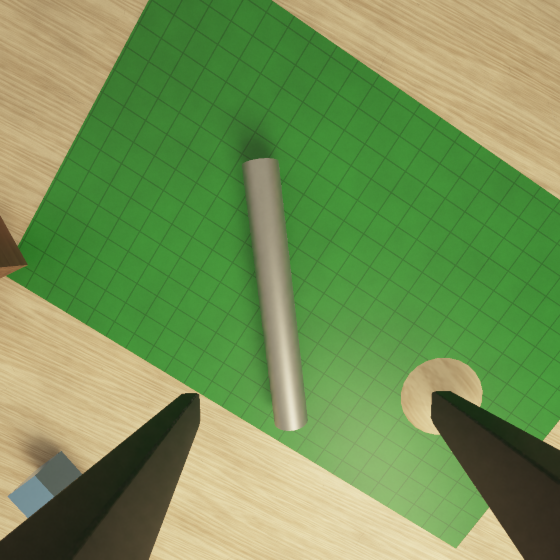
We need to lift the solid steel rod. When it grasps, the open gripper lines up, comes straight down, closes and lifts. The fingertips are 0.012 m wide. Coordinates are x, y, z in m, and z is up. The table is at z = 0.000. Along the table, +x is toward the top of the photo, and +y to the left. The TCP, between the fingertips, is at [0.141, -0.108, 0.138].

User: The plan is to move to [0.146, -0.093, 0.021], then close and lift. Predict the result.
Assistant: It slips out of the fingers as they lift.

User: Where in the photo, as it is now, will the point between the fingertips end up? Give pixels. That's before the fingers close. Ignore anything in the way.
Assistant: [277, 314]

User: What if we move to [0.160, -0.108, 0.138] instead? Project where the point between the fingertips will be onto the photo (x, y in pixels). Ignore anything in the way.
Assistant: [315, 352]

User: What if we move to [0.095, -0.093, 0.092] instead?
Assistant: [275, 444]
